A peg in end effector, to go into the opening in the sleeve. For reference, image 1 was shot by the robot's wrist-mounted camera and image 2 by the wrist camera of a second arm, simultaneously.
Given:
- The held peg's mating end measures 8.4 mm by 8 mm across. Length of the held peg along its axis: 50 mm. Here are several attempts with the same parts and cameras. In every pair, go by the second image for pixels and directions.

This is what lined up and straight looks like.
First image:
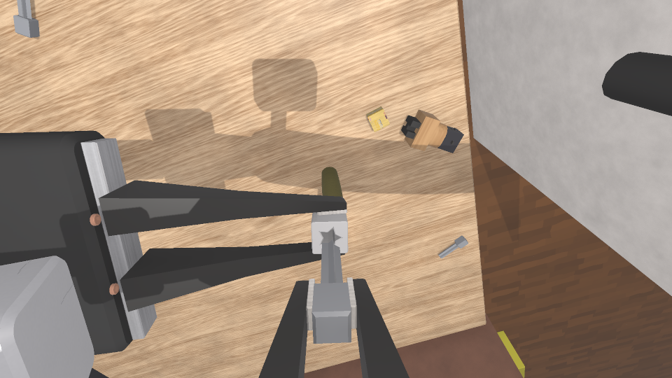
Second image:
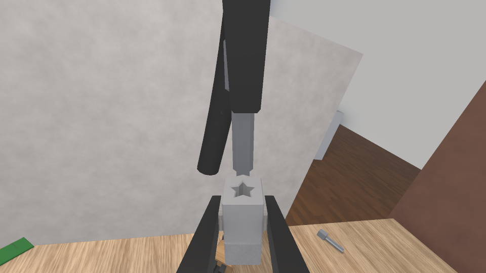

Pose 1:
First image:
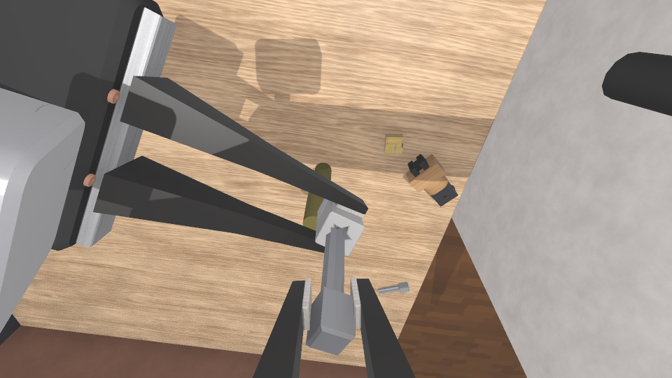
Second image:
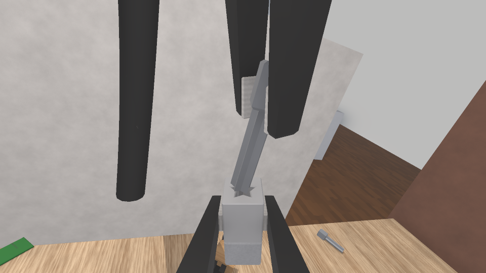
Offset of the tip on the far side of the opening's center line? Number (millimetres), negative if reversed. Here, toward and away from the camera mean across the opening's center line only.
-3
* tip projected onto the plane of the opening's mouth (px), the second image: [240, 193]
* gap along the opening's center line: 3 mm

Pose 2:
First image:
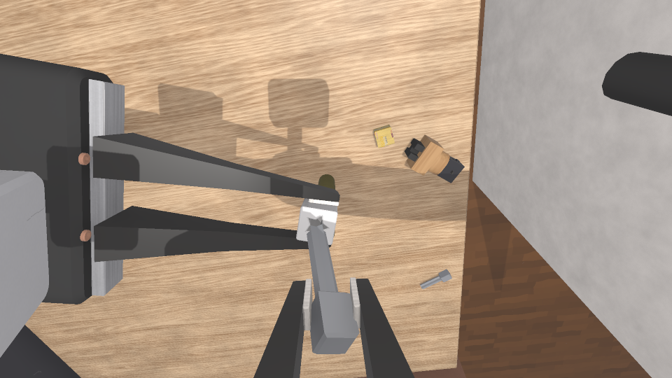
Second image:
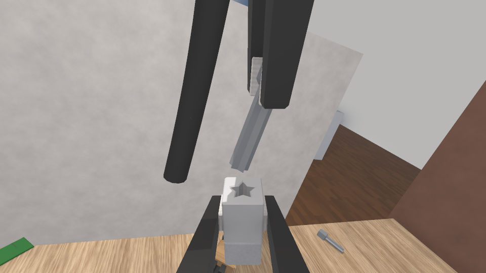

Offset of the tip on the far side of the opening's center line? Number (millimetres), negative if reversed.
0
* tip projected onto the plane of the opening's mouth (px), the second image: [238, 188]
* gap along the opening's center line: 11 mm
